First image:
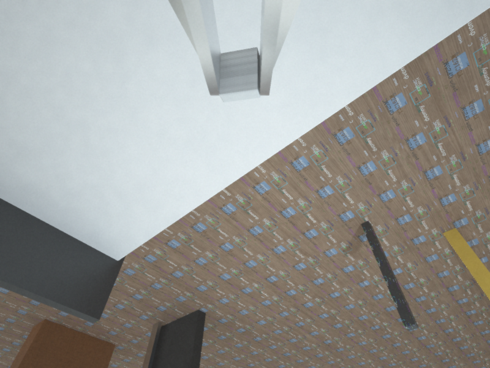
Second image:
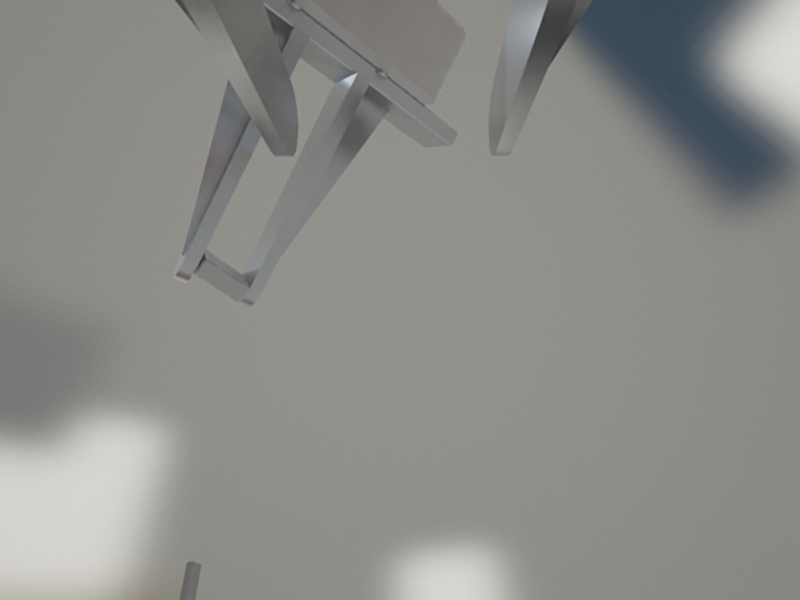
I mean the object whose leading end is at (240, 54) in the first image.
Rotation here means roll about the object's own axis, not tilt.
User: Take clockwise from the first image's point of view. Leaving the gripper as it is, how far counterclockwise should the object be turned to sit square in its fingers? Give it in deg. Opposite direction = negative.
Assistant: -12
